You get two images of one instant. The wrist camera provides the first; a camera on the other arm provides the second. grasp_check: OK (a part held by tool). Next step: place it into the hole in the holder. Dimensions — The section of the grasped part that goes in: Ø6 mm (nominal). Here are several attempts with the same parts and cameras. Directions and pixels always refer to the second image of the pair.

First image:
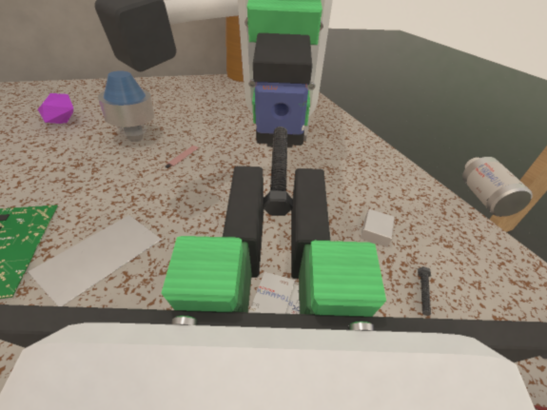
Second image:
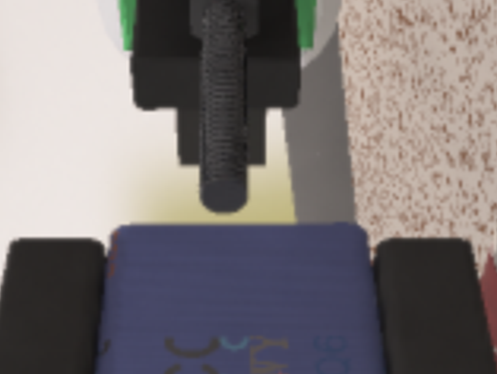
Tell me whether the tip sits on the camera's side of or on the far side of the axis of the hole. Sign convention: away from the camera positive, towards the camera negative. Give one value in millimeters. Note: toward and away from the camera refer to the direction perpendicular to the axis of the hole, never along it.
0
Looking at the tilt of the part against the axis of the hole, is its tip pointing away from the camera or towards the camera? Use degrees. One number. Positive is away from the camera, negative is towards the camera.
0
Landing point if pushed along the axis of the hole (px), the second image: (223, 290)
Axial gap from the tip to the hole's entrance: 14 mm

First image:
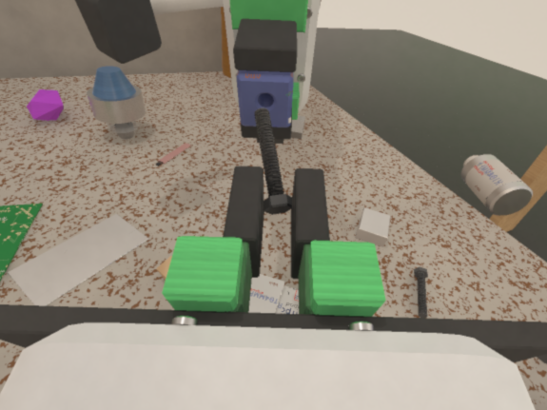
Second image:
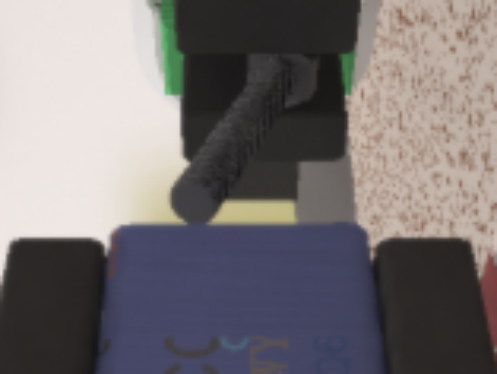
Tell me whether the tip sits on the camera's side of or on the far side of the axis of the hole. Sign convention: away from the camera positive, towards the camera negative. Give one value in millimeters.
-1
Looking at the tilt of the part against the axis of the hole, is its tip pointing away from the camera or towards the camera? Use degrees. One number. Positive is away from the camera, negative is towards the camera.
-12
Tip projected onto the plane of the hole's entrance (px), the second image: (189, 285)
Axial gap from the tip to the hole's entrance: 12 mm

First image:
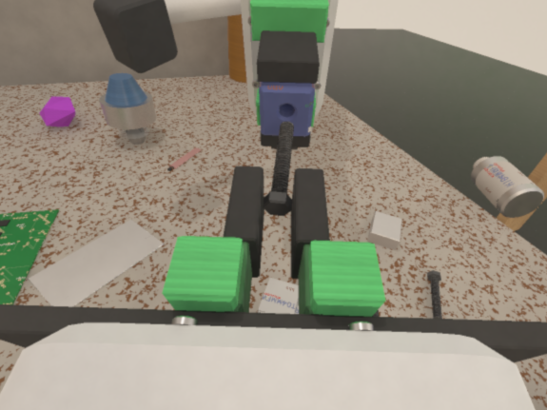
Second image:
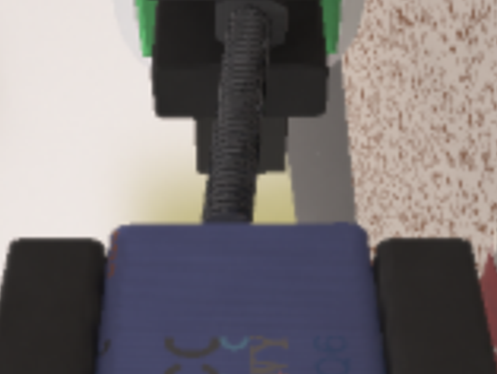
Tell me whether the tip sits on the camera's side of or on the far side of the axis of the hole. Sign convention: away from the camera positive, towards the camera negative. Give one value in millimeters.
0
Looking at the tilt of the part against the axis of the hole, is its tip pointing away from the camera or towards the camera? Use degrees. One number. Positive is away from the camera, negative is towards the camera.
4
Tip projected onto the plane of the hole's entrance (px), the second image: (226, 292)
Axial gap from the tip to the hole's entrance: 9 mm
